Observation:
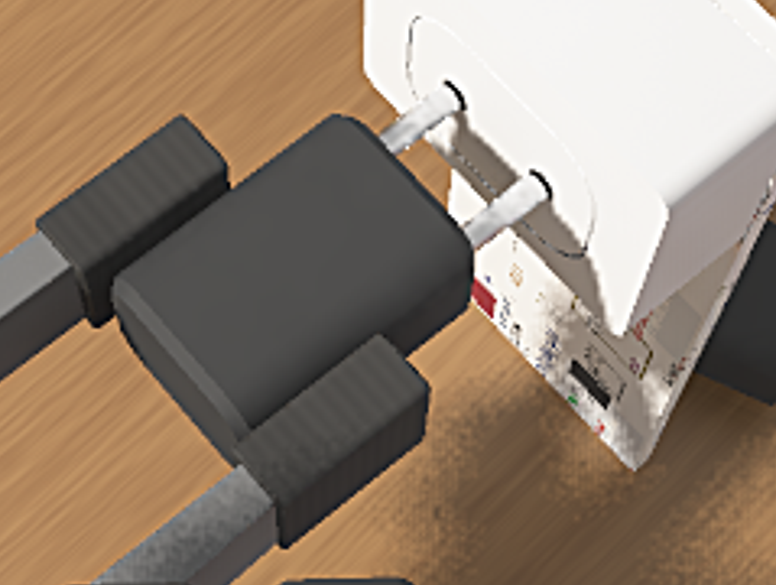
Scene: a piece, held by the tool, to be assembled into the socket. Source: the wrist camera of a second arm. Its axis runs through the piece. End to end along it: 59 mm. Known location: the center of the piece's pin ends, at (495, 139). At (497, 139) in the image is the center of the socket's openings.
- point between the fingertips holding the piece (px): (304, 276)
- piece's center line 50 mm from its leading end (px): (229, 343)
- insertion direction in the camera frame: [0.78, -0.60, 0.20]
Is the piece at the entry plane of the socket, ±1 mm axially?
yes
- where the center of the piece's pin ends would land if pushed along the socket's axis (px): (496, 138)
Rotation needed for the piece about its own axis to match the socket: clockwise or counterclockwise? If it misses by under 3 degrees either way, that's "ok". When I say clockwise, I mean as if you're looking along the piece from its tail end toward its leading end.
ok
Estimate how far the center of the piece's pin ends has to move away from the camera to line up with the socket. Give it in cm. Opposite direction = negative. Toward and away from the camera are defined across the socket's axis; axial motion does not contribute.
-0.03
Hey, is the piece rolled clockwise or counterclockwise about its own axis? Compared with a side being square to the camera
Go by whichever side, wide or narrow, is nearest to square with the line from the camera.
counterclockwise
